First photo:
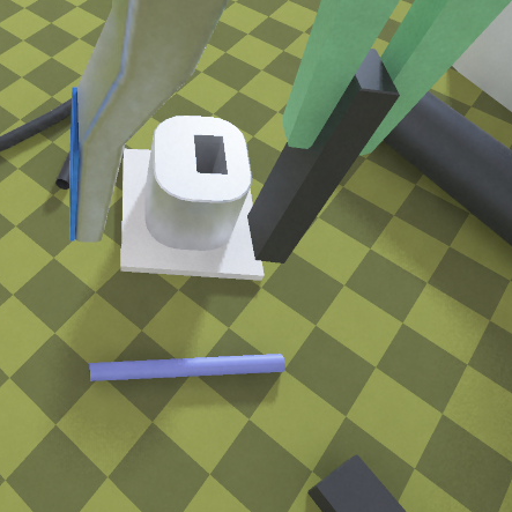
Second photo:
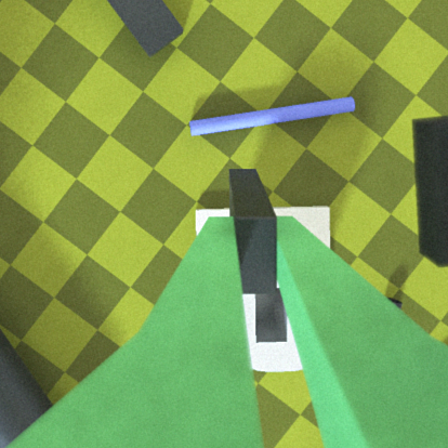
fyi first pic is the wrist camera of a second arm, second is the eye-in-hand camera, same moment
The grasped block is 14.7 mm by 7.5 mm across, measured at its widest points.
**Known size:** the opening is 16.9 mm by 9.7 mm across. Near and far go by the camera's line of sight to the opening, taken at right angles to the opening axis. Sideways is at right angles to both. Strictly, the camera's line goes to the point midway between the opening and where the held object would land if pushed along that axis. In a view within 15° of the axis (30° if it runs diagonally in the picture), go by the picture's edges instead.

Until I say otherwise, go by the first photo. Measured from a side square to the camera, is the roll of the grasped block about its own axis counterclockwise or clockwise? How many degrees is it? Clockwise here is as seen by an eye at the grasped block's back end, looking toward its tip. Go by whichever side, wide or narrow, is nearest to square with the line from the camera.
Counterclockwise, 31 degrees
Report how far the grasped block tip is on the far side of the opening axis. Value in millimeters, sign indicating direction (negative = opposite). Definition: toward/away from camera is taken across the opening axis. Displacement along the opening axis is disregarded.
-32.6
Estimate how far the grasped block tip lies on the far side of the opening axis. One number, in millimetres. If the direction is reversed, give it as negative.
-32.6
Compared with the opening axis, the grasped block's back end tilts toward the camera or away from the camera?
Away
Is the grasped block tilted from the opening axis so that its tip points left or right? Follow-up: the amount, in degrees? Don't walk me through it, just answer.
Left, 4 degrees
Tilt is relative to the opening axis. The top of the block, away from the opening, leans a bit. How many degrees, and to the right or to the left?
4° to the right
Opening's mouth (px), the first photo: (210, 153)
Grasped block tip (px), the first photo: (264, 239)
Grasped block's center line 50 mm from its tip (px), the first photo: (354, 91)
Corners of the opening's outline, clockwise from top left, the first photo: (193, 134), (223, 135), (228, 174), (196, 172)
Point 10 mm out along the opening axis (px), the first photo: (216, 132)
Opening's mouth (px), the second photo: (271, 315)
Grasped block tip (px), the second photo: (242, 194)
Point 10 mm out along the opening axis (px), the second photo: (278, 327)
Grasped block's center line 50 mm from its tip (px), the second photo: (254, 247)
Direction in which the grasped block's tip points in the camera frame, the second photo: [0.08, -0.11, 0.99]
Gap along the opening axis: 9.3 mm
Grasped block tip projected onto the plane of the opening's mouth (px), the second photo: (238, 189)
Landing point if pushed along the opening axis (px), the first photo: (255, 257)
